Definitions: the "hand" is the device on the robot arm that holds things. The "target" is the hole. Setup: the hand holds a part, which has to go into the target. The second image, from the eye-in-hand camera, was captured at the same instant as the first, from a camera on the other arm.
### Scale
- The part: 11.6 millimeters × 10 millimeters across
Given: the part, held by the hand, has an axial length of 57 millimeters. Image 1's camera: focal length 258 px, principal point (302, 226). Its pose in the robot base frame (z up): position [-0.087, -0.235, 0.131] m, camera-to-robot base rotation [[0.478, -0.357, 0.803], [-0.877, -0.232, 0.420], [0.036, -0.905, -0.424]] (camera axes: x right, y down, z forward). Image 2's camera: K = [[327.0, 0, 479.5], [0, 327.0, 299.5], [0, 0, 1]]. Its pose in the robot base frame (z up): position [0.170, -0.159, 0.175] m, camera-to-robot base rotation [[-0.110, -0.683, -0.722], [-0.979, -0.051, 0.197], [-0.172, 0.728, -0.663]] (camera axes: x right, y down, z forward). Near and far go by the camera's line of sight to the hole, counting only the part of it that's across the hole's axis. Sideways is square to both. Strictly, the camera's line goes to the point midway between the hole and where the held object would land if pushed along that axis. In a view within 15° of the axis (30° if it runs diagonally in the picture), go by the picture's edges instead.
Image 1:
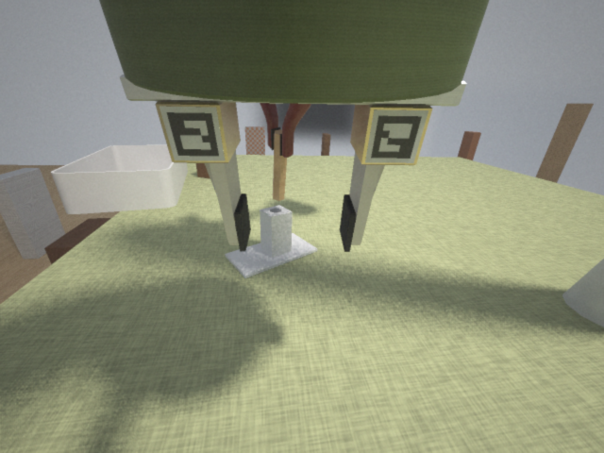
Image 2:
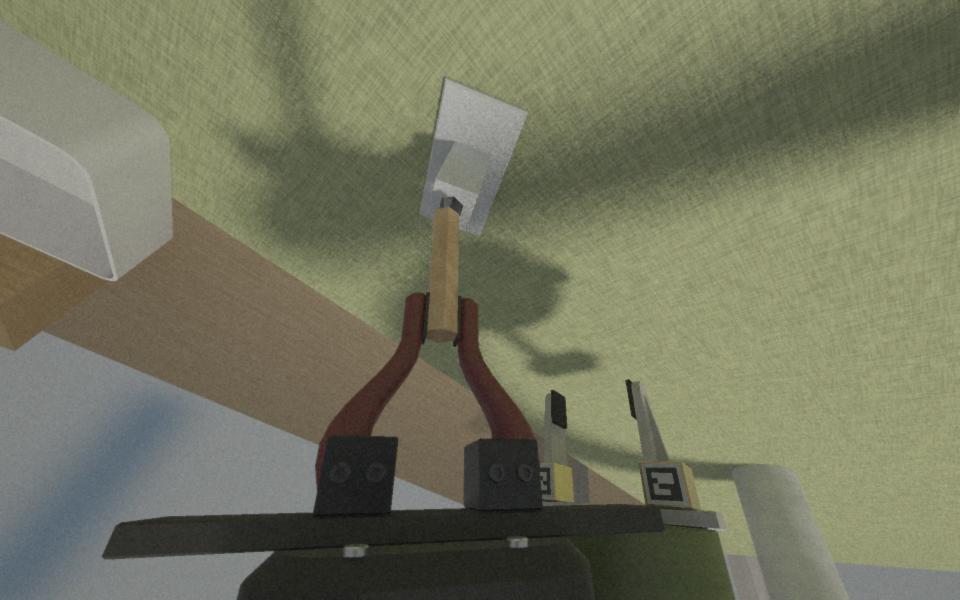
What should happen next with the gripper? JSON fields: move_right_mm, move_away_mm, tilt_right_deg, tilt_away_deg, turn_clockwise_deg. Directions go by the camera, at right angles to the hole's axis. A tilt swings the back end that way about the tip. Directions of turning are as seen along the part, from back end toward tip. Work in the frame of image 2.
{"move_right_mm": 0.3, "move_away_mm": 2.7, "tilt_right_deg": -14, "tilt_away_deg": -4, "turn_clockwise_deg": 2}
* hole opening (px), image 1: (275, 210)
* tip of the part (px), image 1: (278, 197)
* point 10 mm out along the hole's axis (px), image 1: (275, 199)
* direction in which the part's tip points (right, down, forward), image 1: [-0.10, 0.77, 0.63]
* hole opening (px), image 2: (451, 207)
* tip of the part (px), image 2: (446, 216)
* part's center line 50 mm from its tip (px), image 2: (441, 317)
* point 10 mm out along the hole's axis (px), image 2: (445, 219)
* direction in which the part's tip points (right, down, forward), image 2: [-0.03, -0.84, 0.54]
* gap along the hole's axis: 12 mm
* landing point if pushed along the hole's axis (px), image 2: (452, 202)
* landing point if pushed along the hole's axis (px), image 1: (278, 209)

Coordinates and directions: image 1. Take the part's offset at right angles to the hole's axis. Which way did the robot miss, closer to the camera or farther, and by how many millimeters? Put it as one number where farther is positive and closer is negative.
+1 mm
